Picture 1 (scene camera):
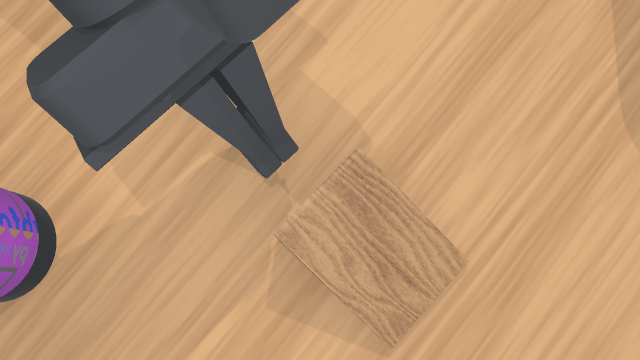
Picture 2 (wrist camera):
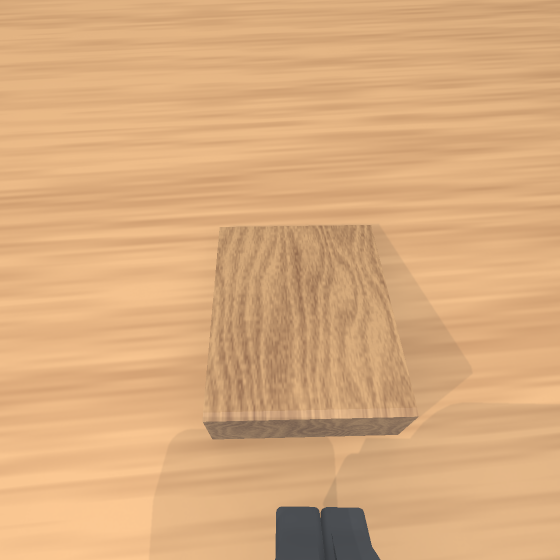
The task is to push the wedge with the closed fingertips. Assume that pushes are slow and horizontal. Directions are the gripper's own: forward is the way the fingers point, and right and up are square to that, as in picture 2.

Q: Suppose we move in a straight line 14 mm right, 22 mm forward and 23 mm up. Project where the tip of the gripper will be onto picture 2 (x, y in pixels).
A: [374, 381]

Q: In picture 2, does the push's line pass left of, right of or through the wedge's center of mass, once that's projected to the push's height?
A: Right of it

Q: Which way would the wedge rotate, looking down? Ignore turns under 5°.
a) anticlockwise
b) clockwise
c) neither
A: a

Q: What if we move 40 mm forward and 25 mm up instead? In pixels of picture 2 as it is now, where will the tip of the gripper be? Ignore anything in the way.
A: [312, 343]
